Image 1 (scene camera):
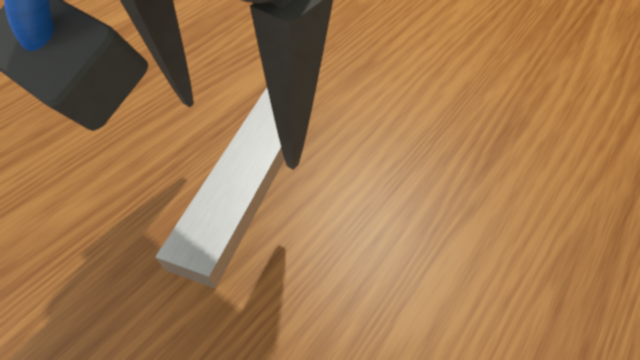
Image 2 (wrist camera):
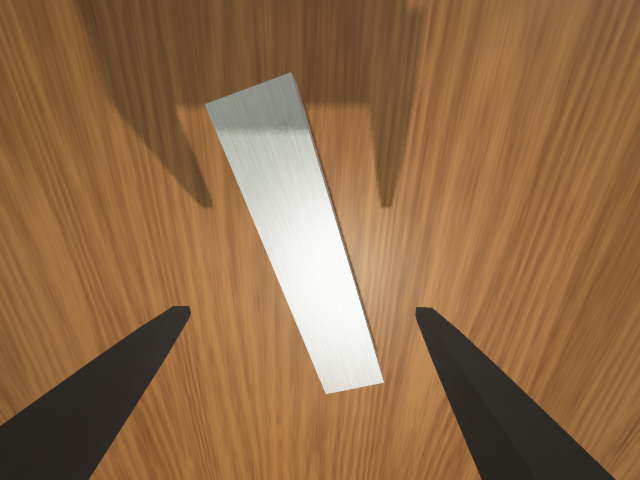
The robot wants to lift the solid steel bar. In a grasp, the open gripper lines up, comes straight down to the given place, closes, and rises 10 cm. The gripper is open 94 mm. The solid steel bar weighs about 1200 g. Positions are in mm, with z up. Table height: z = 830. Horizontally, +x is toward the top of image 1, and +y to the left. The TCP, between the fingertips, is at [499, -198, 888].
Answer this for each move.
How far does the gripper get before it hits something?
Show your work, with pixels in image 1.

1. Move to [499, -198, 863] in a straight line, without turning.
Path of the gripper's tip: [237, 134] to [243, 156]
Height above the table: 58 mm to 33 mm
Nothing is in the way.
Answer: All the way
